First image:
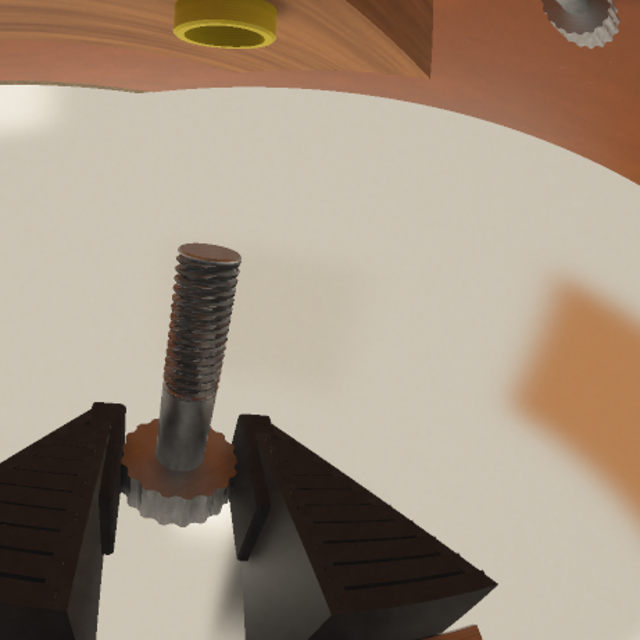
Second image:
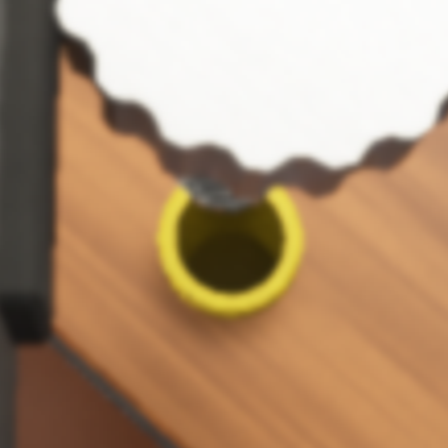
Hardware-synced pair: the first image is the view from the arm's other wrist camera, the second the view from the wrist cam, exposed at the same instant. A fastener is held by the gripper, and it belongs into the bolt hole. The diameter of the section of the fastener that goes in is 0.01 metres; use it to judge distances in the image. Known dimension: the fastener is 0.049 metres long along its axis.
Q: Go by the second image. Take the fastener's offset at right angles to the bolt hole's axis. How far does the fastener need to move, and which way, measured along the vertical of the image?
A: 1.6 mm toward the bottom
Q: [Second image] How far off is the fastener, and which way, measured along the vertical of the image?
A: 1.6 mm toward the top
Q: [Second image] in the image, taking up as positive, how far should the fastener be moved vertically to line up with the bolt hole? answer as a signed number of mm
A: -1.6 mm
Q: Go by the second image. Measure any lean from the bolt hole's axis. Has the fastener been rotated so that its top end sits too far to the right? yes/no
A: yes
